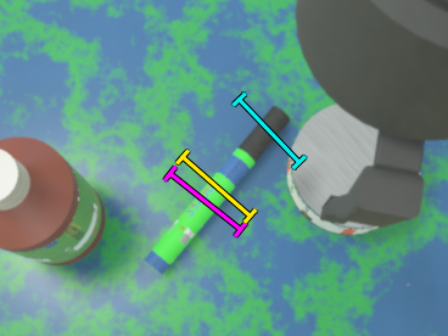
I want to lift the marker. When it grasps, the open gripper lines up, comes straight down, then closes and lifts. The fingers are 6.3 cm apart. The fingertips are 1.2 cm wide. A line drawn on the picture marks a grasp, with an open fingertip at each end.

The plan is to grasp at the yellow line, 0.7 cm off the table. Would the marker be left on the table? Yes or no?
No
